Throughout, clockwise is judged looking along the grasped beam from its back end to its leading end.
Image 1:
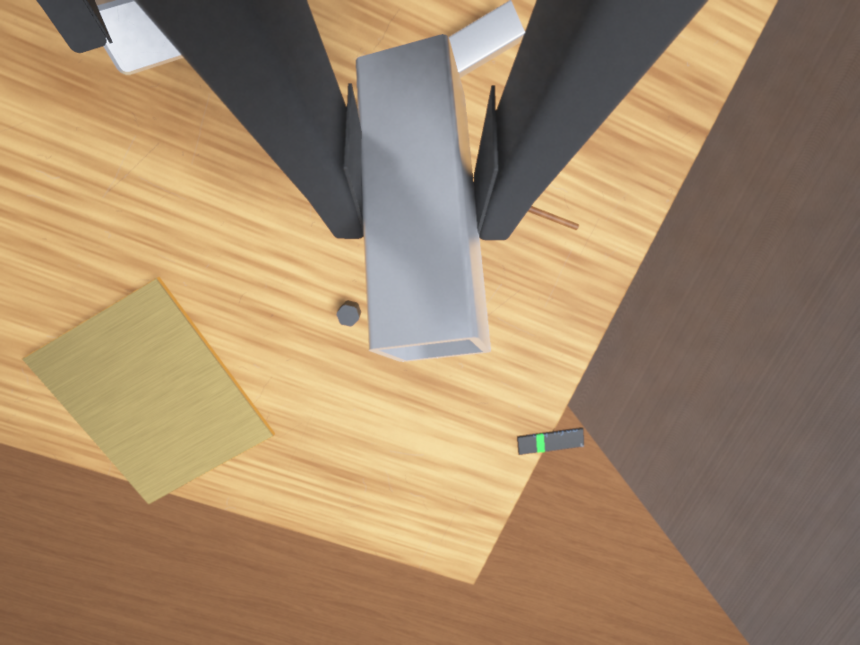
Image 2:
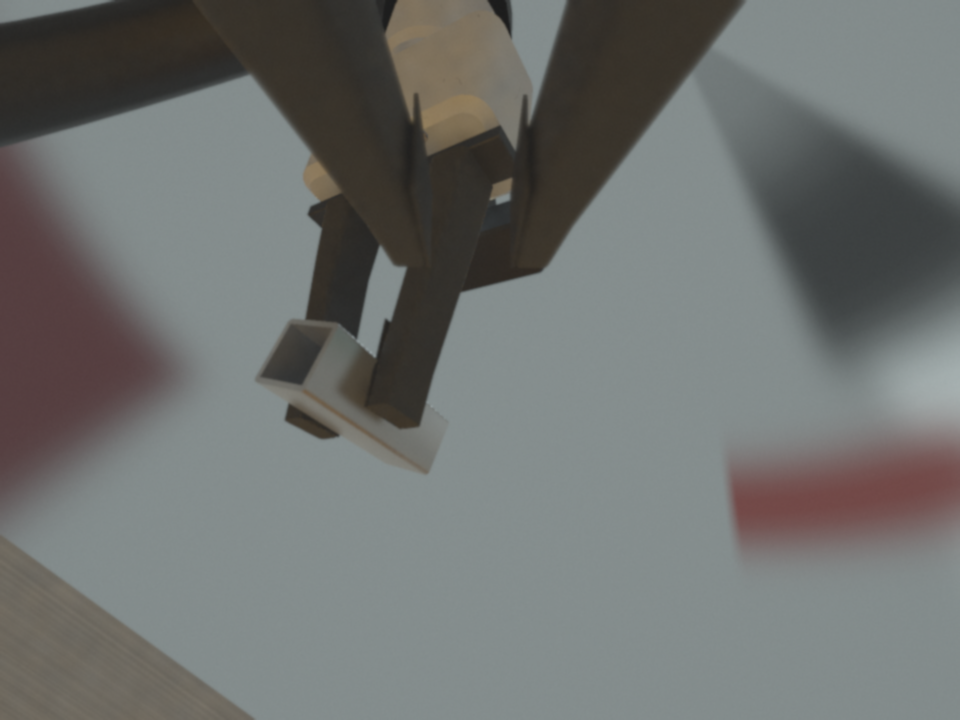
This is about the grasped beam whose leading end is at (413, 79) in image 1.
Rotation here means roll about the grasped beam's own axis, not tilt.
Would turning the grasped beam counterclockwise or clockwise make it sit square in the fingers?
Clockwise
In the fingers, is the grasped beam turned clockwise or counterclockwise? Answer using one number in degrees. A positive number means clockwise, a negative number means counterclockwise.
-15
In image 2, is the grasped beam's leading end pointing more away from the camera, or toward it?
Toward
